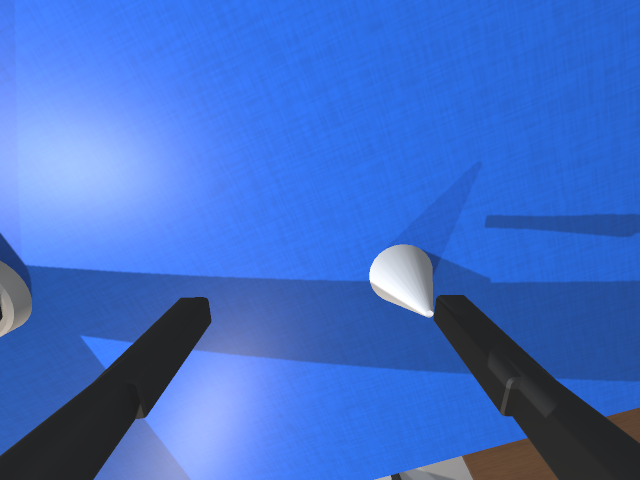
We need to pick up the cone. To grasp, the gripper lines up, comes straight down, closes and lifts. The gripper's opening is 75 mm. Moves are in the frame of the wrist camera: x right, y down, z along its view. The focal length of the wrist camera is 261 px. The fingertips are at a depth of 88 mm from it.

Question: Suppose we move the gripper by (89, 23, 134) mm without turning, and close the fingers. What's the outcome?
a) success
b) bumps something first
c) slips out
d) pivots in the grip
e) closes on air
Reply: a
